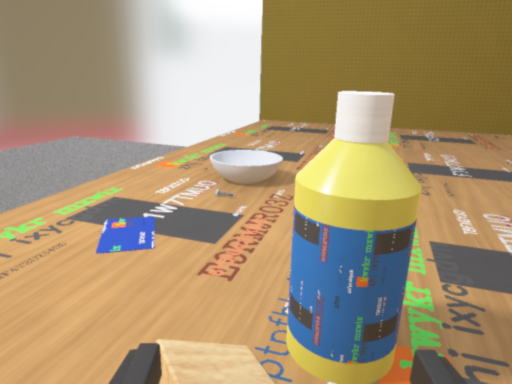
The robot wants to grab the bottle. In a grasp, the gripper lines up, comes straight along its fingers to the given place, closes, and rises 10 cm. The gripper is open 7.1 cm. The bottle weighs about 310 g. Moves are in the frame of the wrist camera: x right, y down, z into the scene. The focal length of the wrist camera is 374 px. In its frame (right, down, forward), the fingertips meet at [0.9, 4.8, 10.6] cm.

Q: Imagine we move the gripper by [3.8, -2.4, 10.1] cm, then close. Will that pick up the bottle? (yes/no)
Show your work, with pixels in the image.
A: Open fingertips: [276, 233] and [404, 236]
Their height above the table: 8.1 cm
Way in: a finger hits the bottle at [409, 252].
Answer: no

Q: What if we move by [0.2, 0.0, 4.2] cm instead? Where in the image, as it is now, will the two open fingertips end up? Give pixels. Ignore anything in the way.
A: [193, 311] and [372, 316]

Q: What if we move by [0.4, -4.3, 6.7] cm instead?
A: [207, 201] and [360, 205]

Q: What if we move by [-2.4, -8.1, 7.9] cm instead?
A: [153, 123] and [296, 127]

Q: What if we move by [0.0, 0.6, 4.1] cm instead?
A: [187, 328] and [368, 332]
